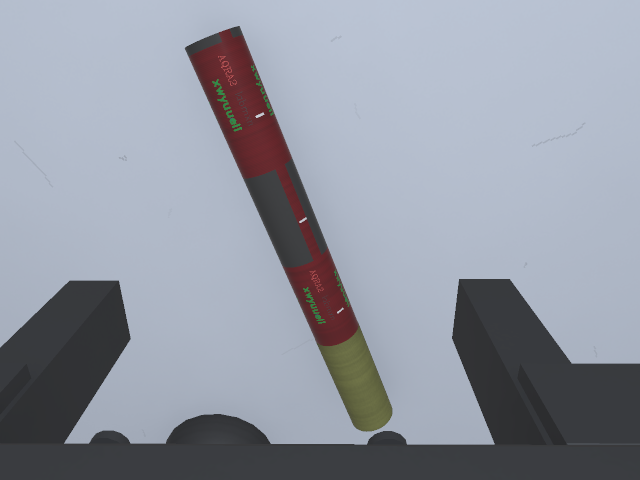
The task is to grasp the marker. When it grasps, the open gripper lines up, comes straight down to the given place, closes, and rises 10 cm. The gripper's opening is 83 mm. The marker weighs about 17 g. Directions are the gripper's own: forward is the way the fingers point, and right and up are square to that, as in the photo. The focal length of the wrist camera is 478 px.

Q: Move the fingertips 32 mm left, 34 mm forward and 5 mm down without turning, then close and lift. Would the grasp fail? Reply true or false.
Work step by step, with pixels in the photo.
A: Open fingertips: [70, 267] and [326, 266]
Their height above the table: 10 mm
Way in: a finger hits the marker at [330, 294].
Answer: true
